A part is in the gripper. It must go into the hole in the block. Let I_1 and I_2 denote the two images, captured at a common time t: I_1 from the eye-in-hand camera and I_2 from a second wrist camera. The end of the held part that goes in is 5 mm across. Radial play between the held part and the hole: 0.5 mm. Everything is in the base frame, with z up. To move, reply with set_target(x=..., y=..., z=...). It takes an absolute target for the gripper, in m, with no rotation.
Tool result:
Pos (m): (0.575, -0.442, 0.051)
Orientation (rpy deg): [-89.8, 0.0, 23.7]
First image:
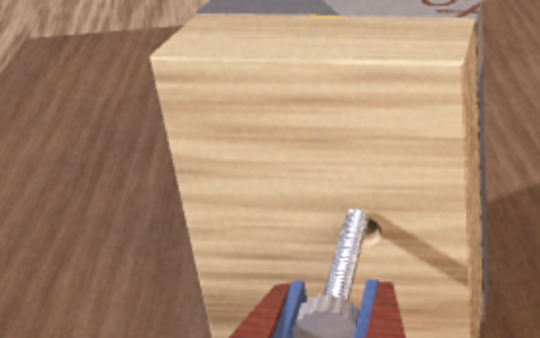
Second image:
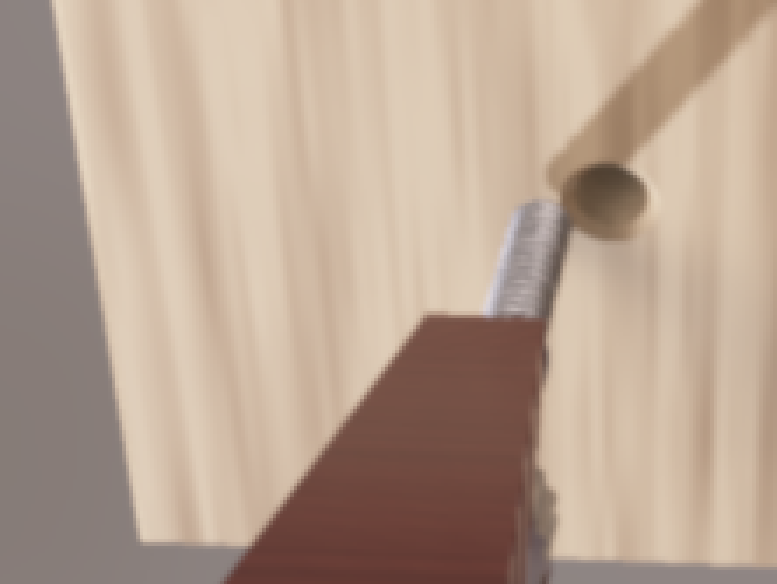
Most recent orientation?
[-89.8, 0.0, 23.7]
